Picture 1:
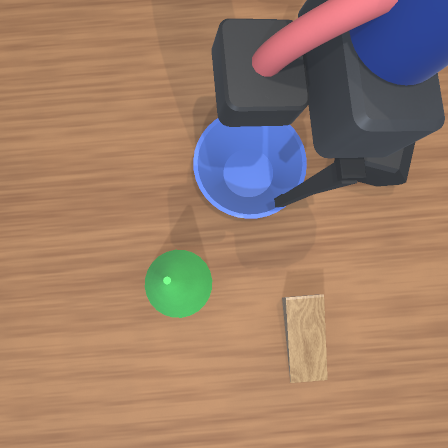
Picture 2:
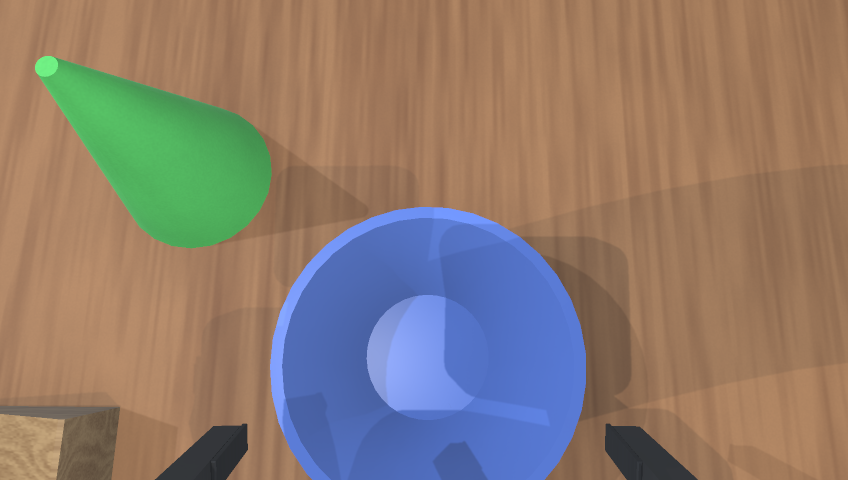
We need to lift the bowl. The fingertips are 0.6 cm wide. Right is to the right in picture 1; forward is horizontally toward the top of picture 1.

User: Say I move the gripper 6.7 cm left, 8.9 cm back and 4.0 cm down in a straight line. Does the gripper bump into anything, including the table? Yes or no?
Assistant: No
